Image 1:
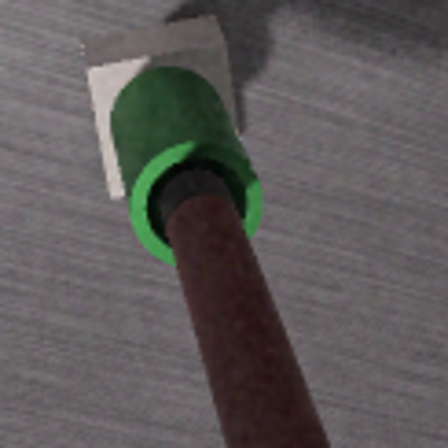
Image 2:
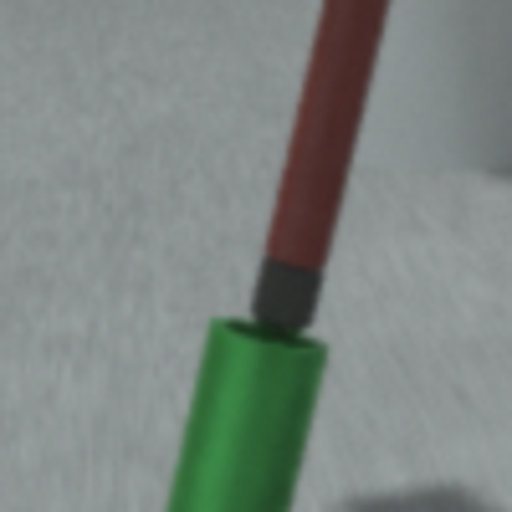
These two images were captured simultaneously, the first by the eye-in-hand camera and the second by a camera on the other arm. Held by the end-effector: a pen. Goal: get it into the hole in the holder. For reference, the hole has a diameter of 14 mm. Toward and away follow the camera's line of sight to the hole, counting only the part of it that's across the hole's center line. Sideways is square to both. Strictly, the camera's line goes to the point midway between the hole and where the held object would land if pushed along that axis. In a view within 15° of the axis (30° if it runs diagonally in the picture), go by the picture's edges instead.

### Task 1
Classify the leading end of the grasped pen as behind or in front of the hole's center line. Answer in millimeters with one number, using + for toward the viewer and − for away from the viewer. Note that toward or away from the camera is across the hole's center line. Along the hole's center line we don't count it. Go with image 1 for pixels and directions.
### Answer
2
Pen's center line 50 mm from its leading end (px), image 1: [256, 382]
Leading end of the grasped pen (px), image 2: [279, 324]
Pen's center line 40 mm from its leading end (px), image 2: [343, 58]
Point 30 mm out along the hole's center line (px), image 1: [230, 303]
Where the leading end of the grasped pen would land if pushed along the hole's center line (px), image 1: [193, 196]
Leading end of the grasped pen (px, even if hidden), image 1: [194, 200]
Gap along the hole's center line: 2 mm

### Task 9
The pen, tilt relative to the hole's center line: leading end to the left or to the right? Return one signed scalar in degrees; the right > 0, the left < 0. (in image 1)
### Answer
0
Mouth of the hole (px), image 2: [269, 334]
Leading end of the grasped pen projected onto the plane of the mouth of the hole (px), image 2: [277, 334]
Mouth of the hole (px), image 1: [197, 206]

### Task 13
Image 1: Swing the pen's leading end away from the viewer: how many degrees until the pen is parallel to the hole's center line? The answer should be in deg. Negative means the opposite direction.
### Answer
0
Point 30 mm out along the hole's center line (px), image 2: [317, 135]

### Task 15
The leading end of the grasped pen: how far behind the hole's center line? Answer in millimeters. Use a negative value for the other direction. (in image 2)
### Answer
1
